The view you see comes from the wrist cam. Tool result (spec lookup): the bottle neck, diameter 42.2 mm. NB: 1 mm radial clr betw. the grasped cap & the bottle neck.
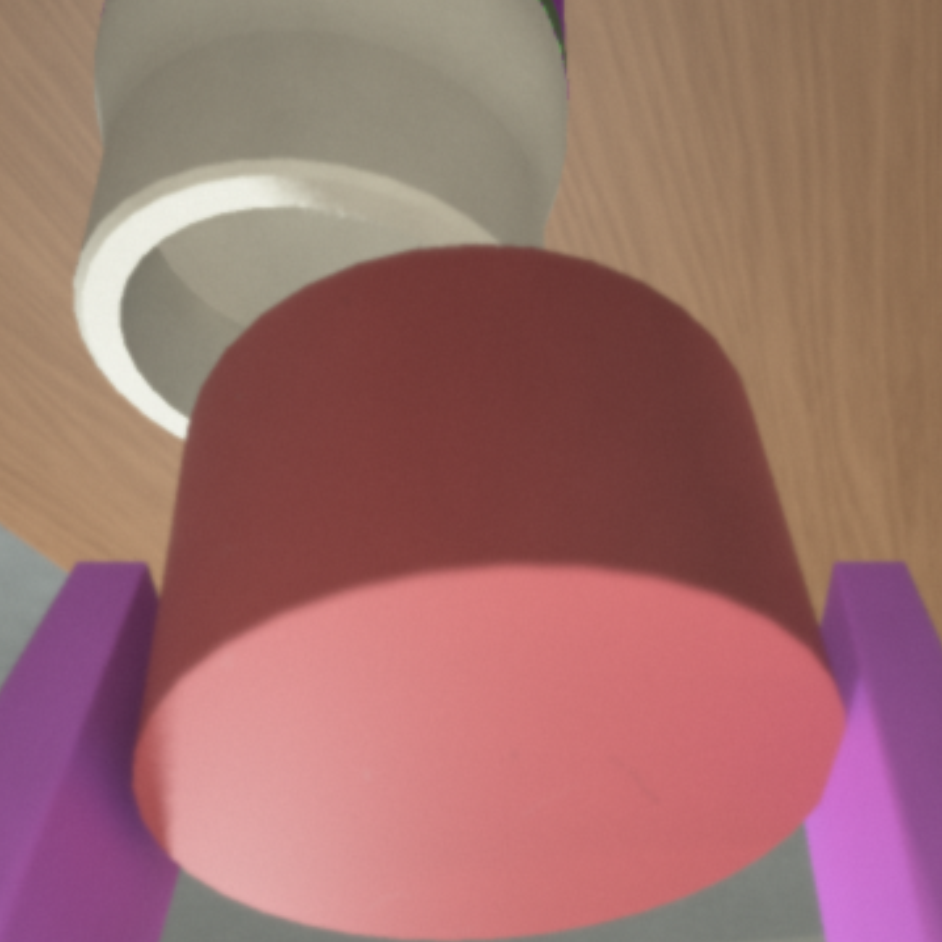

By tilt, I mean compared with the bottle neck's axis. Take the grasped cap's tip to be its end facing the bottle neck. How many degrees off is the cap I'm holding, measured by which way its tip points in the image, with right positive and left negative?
-2°

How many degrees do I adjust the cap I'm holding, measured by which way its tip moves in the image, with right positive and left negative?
2°

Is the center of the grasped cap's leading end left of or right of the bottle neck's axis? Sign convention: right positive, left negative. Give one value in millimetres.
14

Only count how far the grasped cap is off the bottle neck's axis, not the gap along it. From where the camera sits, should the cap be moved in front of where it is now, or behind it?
behind

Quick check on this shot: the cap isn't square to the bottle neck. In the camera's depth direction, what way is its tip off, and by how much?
Away from the camera, 11°

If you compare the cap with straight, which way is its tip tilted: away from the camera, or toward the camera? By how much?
Away from the camera, 11 degrees
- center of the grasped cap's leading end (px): [478, 488]
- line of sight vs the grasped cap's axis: 45°
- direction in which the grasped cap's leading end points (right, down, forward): [-0.10, -0.78, 0.62]
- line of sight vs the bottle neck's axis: 50°

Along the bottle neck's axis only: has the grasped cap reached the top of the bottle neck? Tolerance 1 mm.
no
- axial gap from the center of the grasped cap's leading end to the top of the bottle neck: 16 mm
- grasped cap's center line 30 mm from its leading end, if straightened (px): [475, 830]
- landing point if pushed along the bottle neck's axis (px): [478, 346]
